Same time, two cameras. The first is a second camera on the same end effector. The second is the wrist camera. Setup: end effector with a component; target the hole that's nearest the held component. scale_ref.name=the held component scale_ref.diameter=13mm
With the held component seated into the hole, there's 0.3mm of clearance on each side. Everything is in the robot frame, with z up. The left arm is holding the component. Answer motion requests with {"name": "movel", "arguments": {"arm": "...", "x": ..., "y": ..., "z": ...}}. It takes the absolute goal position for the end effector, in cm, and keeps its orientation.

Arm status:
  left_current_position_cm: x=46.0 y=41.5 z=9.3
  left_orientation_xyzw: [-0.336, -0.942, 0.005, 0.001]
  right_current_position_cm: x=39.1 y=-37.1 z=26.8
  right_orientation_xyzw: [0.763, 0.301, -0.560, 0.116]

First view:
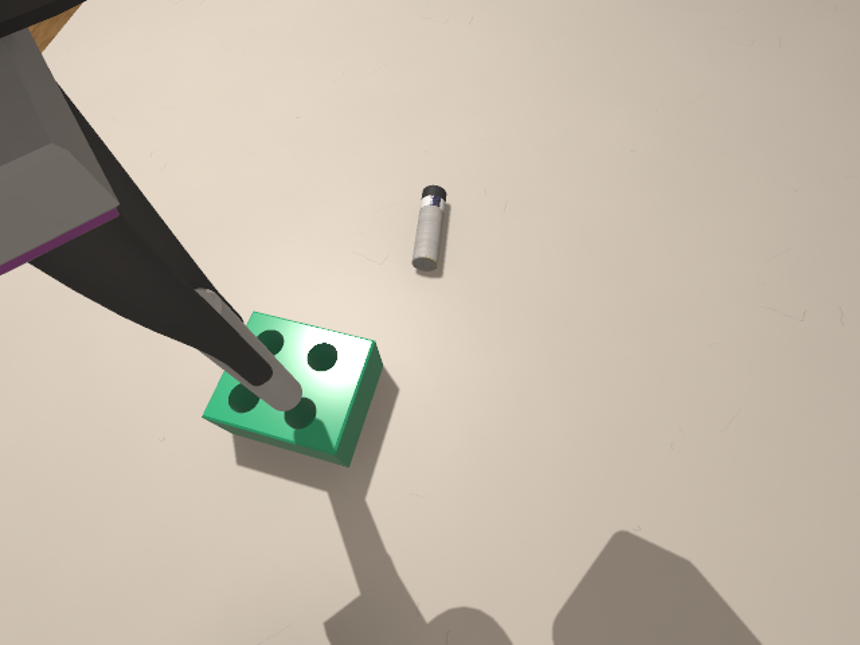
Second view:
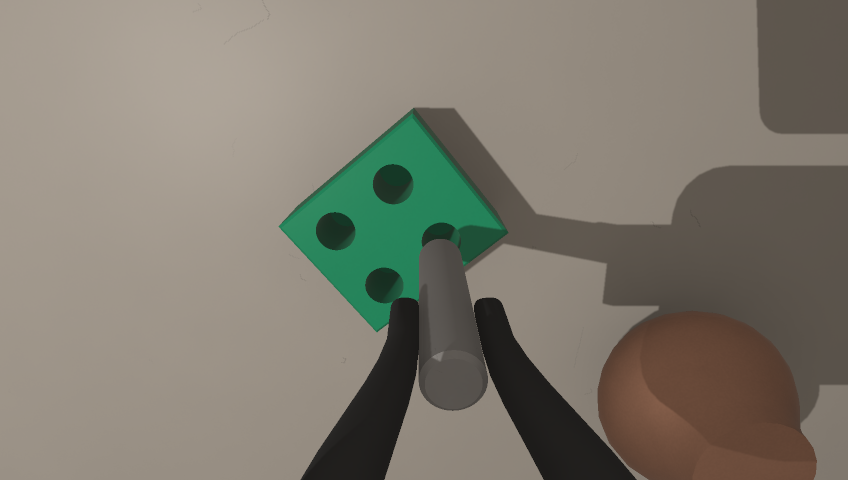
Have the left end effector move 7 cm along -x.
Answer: {"name": "movel", "arguments": {"arm": "left", "x": 39.0, "y": 41.5, "z": 9.3}}

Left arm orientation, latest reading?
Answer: [-0.336, -0.942, 0.005, 0.001]
